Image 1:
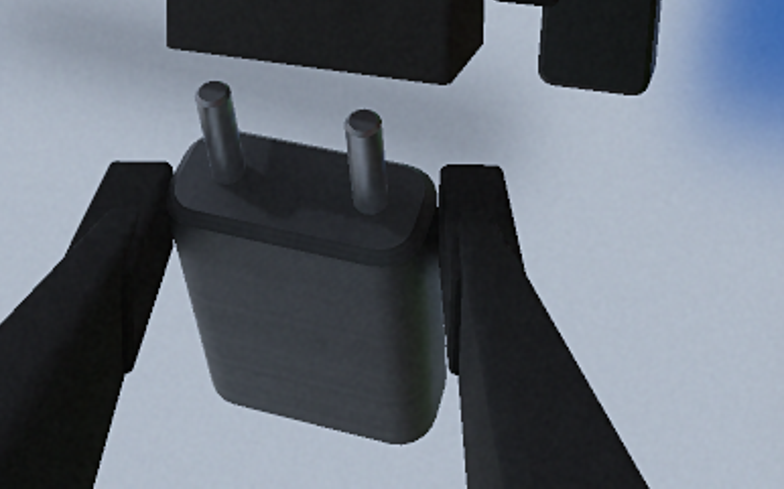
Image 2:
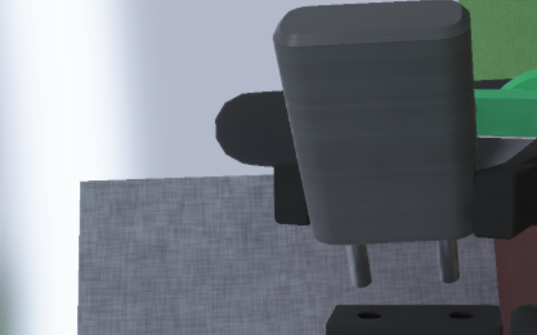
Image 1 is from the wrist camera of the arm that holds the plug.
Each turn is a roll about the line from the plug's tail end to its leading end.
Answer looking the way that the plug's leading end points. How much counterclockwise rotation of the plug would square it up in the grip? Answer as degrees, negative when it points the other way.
-17

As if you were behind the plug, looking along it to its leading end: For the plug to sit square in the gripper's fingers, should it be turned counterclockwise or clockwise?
Clockwise
